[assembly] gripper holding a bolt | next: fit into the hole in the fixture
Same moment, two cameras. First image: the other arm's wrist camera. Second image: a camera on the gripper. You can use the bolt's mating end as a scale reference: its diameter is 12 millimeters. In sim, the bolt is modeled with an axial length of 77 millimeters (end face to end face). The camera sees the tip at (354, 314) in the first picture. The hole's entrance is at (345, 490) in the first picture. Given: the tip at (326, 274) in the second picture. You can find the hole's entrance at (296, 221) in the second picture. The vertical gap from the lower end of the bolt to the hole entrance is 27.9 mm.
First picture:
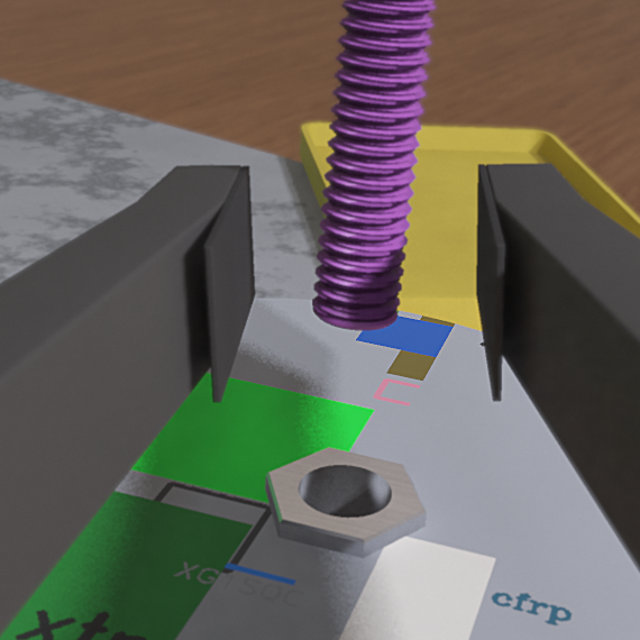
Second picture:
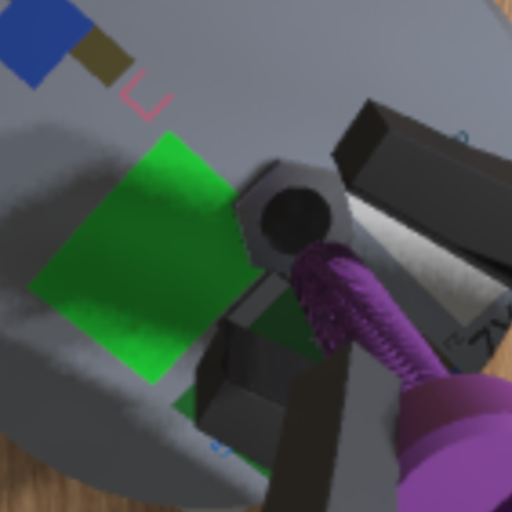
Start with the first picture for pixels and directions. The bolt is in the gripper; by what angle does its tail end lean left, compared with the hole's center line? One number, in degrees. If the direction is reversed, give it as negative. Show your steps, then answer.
Tip at (354, 314)
30 mm back along its center line: (378, 97)
If it were straight, that would be at (374, 100)
The difference has a component of 3.8 px right
At about 7.88 px/mm, that's 3.8 / 7.88 = 0.5 mm
Its tail end leans asin(0.5 / 30) = 1° that way, so its tip points left
Answer: -1

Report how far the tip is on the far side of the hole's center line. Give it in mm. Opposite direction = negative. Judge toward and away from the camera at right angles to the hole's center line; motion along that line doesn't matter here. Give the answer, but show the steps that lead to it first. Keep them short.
The first picture: tip at (354, 314), hole at (345, 490)
The second picture: tip at (326, 274), hole at (296, 221)
Let g be the gap along the axis, d the offset away from the first picture's camera, and s the offset to the right in the first picture
s ≈ -0.9 mm
In the first picture it looks 23.3 mm out along the axis: 0.84 g + 0.55 d = 23.3
In the second picture it looks 9.8 mm out along the axis: 0.33 g - 0.84 d - 0.42 s = 9.8
Solving: g = 27.9 mm, d = -0.3 mm
Answer: -0.3

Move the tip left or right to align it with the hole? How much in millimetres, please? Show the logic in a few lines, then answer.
Tip at (354, 314), hole at (345, 490)
Gap along the axis ≈ 27.9 mm
Pushed straight in, it lands at (339, 490)
Its miss has a component of 6.3 px left
Scale that way ≈ 6.98 px/mm
Offset = 6.3 / 6.98 = 0.9 mm
Answer: 0.9 mm right

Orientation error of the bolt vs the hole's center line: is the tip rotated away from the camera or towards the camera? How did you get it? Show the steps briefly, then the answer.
If it were straight, the bolt would be seen about 65° from end-on
It's seen about 67° from end-on
Its tail end leans 67 - 65 = 2° away from the camera, so its tip points towards the camera
Answer: Towards
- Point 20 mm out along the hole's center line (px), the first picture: (356, 366)
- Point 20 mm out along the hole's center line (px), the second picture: (318, 254)
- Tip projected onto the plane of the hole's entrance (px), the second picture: (294, 225)

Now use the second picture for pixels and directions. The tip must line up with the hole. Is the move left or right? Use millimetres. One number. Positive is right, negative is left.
0.4

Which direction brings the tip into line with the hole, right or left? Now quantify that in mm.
0.4 mm right
